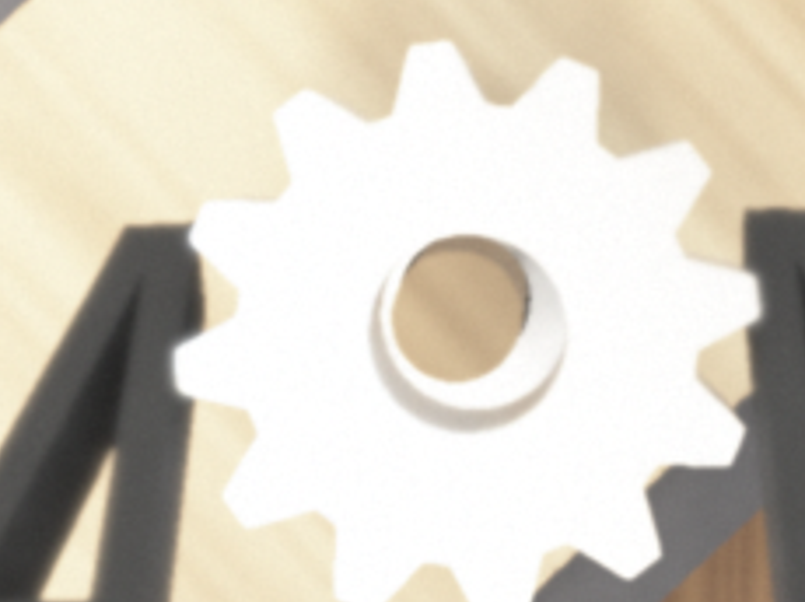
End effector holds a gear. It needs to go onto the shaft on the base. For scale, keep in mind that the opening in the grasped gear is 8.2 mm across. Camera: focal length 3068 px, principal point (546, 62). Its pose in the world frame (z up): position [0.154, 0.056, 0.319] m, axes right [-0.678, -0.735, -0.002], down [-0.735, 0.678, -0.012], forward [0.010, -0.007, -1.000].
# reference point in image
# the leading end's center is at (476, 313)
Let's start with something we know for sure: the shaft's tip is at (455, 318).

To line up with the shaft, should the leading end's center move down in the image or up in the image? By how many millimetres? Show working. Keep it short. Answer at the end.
Leading end at (476, 313), shaft at (455, 318)
Gap along the axis ≈ 34.9 mm
Pushed straight on, it lands at (492, 268)
Its miss has a component of 49.2 px up in the image
Scale that way ≈ 18.17 px/mm
Offset = 49.2 / 18.17 = 2.7 mm
=> down, 2.7 mm
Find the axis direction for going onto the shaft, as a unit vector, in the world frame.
[0.00, 0.00, -1.00]
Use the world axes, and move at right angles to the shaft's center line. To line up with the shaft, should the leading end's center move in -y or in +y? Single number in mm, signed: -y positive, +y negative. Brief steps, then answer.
Move right ≈ -2.0 mm, along [-0.68, -0.73, 0.00]
Move down in the image ≈ 2.7 mm, along [-0.73, 0.68, 0.00]
y: -2.0 × -0.73 + 2.7 × 0.68 = 3.3 mm
=> -3.3
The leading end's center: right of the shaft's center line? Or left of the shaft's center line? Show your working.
Leading end at (476, 313), shaft at (455, 318)
Gap along the axis ≈ 34.9 mm
Pushed straight on, it lands at (492, 268)
Its miss has a component of 36.8 px right
Scale that way ≈ 18.16 px/mm
Offset = 36.8 / 18.16 = 2.0 mm
=> right
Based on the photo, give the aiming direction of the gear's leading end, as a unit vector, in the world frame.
[-0.01, 0.00, -1.00]
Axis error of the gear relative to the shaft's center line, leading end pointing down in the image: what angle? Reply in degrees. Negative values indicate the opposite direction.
0
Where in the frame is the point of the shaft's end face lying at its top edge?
(455, 251)
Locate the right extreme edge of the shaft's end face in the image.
(522, 318)
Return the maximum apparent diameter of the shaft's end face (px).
134 px
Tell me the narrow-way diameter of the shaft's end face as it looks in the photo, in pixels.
133 px
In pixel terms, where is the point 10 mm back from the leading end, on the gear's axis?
(469, 328)
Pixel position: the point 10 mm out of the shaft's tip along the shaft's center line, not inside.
(449, 331)
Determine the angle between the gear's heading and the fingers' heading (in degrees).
34°
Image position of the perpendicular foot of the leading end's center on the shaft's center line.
(430, 375)
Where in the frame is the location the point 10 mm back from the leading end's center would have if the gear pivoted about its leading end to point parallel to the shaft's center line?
(470, 330)
